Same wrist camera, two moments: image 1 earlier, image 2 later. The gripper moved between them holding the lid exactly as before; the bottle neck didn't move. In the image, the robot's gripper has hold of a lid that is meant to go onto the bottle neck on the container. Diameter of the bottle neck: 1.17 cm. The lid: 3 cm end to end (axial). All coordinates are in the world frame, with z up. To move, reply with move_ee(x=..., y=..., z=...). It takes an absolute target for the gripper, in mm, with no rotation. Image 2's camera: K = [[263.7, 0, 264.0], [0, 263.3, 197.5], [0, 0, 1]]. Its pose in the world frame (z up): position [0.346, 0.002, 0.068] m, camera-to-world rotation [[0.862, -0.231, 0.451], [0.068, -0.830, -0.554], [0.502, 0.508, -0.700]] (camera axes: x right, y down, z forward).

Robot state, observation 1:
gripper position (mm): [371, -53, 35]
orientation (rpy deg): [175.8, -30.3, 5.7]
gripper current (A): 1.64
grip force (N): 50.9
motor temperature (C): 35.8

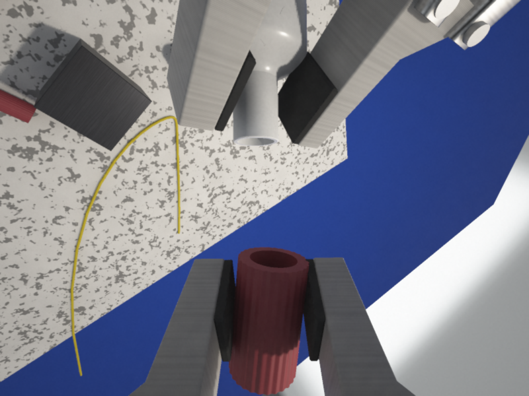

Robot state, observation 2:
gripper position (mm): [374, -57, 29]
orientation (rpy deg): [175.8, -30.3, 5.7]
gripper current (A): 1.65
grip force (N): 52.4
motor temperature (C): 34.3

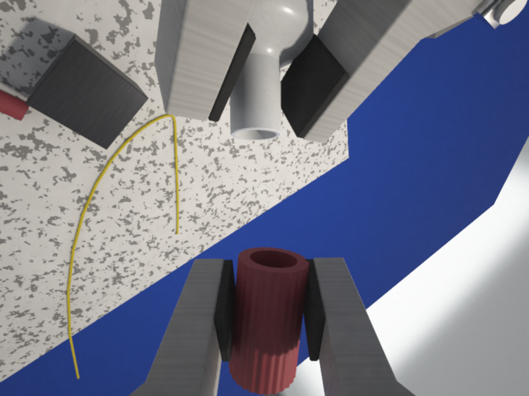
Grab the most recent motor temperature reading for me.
34.3 C
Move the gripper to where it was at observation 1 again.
move_ee(x=371, y=-53, z=35)
